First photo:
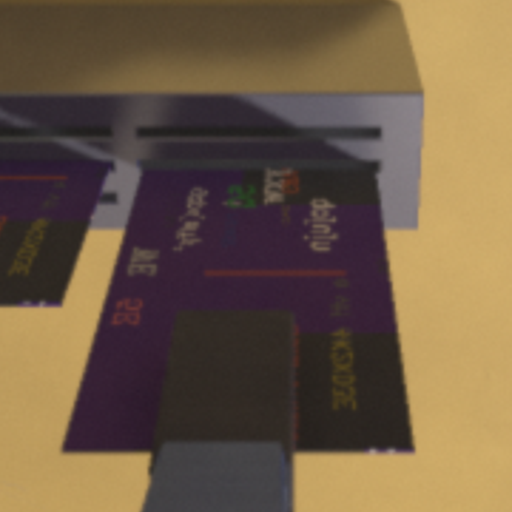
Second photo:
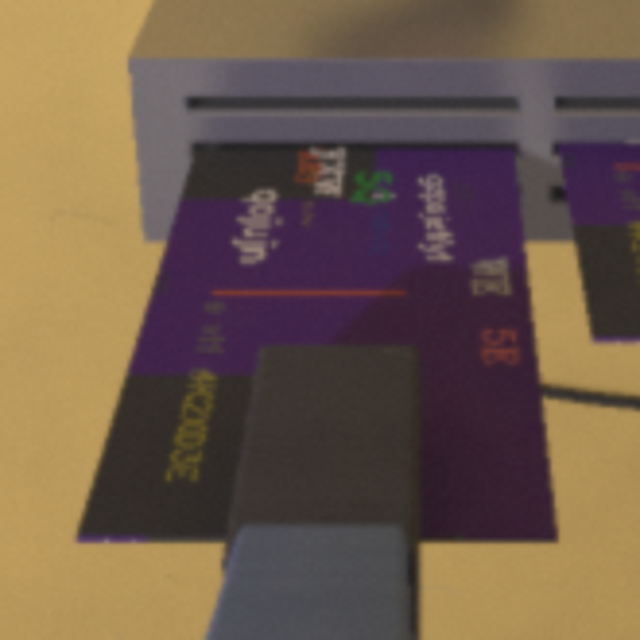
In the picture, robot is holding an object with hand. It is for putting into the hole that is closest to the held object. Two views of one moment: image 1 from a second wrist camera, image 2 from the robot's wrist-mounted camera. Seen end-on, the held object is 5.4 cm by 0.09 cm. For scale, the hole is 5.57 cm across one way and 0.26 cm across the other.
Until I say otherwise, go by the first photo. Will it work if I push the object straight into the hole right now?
Yes. It's lined up and straight, so slide it straight in.
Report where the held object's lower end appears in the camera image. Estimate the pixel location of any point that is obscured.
[259, 171]
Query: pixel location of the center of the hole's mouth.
[259, 166]
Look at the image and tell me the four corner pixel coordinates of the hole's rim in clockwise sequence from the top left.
[139, 161], [379, 161], [379, 171], [139, 171]
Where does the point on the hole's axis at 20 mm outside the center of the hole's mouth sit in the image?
[256, 212]
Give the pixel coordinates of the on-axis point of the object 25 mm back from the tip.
[254, 231]
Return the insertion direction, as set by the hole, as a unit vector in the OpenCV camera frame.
[0.00, -0.36, 0.93]
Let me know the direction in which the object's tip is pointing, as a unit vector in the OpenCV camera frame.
[0.00, -0.35, 0.94]
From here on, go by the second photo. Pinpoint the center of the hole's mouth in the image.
[355, 150]
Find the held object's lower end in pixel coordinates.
[354, 151]
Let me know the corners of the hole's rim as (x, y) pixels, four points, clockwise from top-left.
[190, 143], [519, 143], [518, 157], [191, 157]
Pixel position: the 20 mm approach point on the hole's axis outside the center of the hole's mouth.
[348, 214]
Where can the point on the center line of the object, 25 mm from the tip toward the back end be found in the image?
[346, 234]
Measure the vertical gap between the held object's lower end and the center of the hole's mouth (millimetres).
1.3
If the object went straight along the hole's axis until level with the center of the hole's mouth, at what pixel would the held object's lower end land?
[355, 147]
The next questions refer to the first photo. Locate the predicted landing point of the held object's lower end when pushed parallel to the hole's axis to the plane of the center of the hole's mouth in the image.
[259, 168]
